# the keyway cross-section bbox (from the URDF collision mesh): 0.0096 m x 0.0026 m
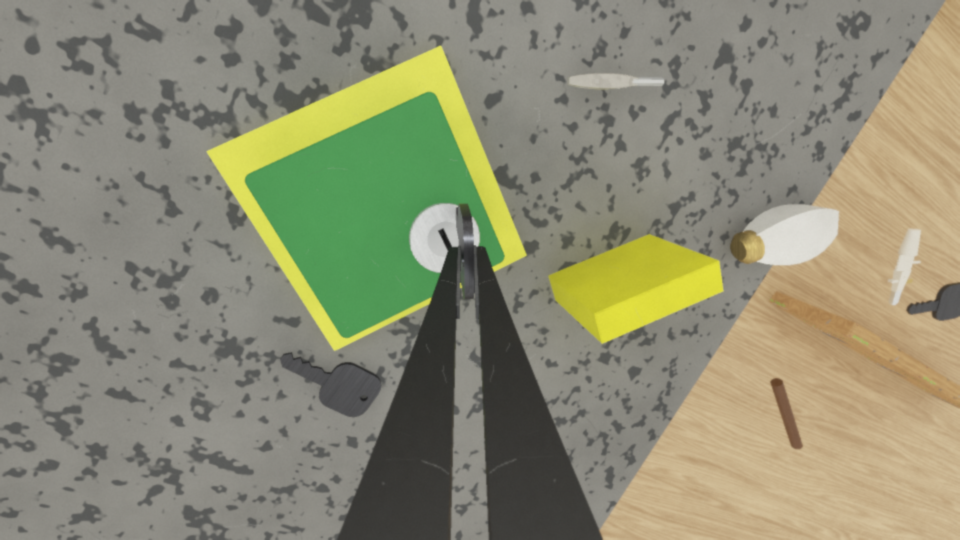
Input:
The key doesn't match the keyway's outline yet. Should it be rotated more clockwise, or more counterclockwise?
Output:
It should be rotated more counterclockwise.

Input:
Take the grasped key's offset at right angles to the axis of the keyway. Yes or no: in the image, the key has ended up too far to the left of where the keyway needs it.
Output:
No

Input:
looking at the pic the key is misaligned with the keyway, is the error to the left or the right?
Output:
to the right

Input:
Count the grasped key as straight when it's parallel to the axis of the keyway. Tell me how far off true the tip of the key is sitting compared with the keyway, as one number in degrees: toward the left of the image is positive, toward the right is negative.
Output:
-7°

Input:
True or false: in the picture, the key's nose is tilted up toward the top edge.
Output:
True

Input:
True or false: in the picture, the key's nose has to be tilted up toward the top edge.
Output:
False

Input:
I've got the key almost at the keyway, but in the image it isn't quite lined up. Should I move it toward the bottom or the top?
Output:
bottom
